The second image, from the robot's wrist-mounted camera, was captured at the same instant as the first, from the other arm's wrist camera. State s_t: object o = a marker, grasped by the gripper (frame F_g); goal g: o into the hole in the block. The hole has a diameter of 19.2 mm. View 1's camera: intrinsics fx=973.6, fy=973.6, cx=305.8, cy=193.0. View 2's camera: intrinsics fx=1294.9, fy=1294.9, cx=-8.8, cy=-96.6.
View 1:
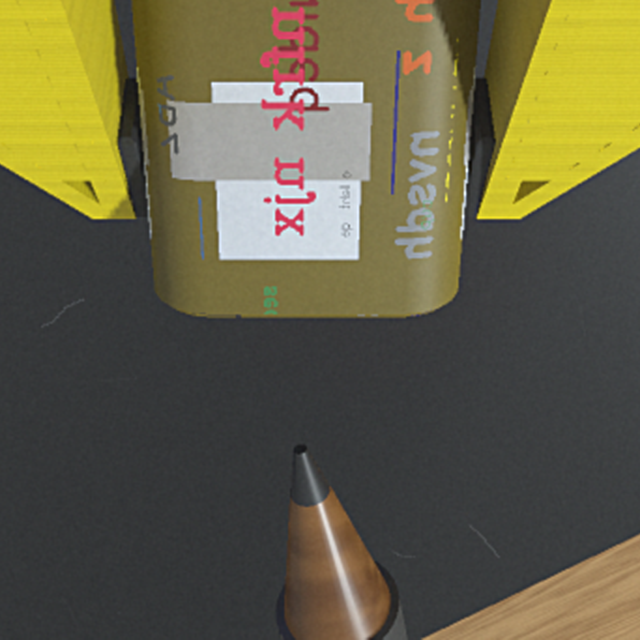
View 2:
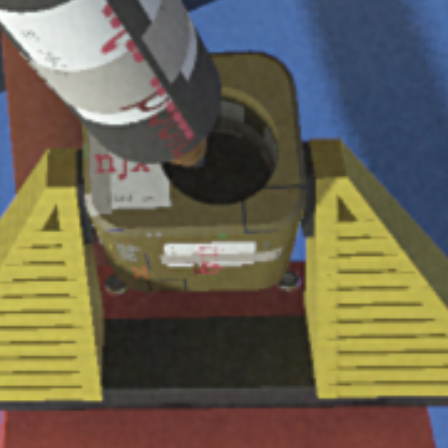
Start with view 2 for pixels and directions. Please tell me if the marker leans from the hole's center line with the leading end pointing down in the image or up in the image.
Down
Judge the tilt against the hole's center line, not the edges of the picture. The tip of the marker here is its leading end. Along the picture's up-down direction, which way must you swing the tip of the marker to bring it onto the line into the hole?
Upward
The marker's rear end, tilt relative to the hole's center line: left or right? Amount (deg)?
10° left
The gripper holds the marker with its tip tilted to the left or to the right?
The tip is tilted to the right.
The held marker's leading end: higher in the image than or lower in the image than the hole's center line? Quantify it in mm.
8.2 mm lower
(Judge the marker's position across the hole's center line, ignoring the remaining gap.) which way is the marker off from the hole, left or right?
left
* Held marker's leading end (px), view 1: (300, 449)
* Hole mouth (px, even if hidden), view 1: (272, 258)
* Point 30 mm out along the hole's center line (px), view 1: (276, 453)
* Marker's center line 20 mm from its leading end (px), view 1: (326, 560)
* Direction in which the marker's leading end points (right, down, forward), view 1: [-0.17, -0.86, -0.47]
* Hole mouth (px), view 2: (217, 144)
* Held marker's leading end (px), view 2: (197, 161)
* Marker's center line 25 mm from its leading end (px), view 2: (157, 104)
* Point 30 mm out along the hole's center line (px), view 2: (216, 87)
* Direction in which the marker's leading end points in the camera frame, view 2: [0.33, 0.45, 0.83]
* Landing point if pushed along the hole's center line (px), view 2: (199, 197)
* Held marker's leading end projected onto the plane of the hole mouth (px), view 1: (299, 295)
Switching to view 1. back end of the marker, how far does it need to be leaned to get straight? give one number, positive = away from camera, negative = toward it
-2°
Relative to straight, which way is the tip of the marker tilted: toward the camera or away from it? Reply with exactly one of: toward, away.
toward
